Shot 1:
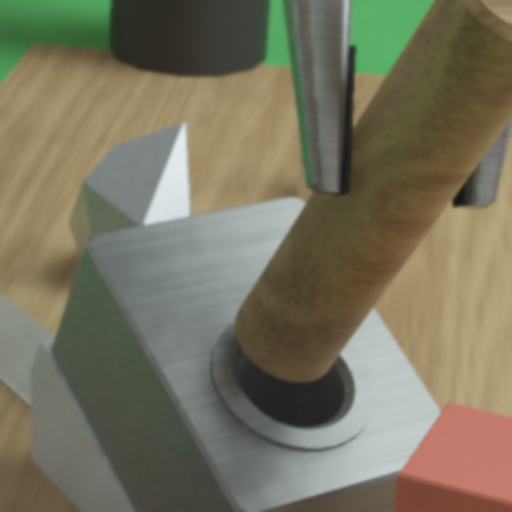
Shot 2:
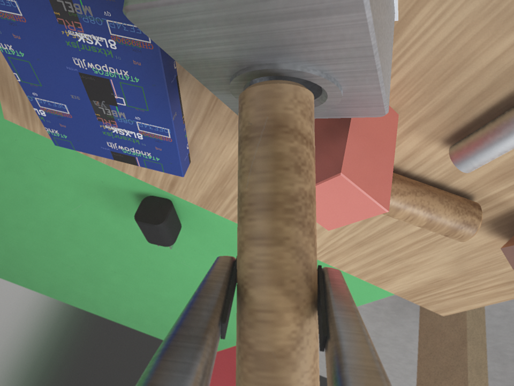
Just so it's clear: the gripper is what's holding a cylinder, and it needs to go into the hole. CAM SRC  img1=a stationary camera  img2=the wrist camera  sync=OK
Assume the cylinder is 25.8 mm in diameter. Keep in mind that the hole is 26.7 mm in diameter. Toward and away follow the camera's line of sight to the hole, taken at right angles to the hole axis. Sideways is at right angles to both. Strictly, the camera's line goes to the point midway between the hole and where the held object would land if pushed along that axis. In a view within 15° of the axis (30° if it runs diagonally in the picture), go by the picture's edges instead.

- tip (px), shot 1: (281, 343)
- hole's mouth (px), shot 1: (294, 377)
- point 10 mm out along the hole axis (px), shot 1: (308, 351)
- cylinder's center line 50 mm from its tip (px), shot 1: (374, 205)
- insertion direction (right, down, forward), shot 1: [-0.29, 0.59, 0.75]
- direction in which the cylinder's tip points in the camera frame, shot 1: [-0.39, 0.58, 0.72]
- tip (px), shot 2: (276, 93)
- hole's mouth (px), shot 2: (285, 94)
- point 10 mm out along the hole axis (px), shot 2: (282, 121)
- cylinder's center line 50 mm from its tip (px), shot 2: (276, 240)
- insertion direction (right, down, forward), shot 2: [0.11, -0.98, 0.15]
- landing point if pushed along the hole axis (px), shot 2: (276, 85)
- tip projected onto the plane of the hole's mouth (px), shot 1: (277, 350)
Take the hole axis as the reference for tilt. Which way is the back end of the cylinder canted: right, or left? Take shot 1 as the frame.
It's canted right.
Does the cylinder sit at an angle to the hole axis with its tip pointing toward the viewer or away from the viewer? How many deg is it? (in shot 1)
toward, 3°
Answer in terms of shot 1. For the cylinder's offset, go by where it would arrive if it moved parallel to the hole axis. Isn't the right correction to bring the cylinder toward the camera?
Yes
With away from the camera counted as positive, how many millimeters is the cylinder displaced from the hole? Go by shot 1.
5.1 mm
